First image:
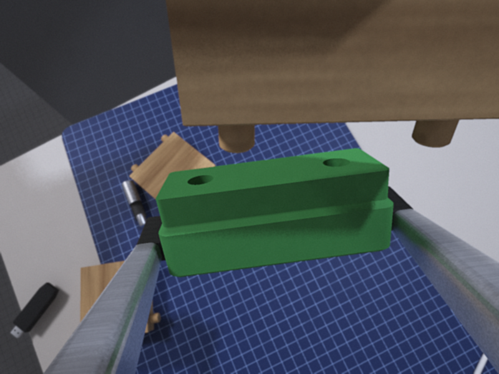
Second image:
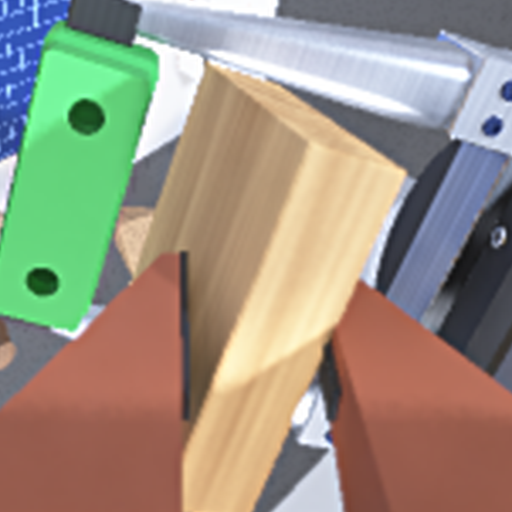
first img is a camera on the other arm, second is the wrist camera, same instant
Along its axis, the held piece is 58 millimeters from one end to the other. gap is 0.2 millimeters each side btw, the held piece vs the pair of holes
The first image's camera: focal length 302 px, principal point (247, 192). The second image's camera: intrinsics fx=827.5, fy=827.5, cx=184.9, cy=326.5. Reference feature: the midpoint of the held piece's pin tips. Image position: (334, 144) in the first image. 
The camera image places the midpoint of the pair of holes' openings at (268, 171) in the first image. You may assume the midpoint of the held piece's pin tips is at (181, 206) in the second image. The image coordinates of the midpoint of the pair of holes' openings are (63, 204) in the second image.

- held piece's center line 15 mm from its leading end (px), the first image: (347, 61)
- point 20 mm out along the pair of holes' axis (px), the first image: (261, 96)
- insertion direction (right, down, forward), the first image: [0.12, 0.91, 0.40]
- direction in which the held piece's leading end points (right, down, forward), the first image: [0.01, 0.83, 0.55]
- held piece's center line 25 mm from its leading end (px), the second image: (213, 257)
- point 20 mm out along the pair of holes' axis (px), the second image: (51, 244)
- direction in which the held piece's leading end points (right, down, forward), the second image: [-0.22, -0.46, 0.86]
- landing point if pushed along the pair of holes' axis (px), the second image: (181, 184)
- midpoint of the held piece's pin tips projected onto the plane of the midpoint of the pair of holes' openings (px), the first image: (334, 198)
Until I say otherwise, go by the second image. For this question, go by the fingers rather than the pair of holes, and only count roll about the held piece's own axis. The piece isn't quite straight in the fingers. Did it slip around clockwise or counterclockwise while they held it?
It slipped around clockwise, 18 degrees.
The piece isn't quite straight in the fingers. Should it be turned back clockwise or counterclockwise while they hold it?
It should be turned back counterclockwise, 18 degrees.
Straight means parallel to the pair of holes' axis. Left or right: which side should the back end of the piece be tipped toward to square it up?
Left
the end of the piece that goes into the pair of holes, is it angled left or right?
left
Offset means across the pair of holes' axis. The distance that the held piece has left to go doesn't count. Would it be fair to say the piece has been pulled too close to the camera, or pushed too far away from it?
pulled
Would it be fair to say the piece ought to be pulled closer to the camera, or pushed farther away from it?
pushed
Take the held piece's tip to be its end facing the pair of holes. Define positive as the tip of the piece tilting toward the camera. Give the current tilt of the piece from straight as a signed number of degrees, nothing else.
-4
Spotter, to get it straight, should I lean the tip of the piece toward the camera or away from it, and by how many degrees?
Toward the camera, 4°
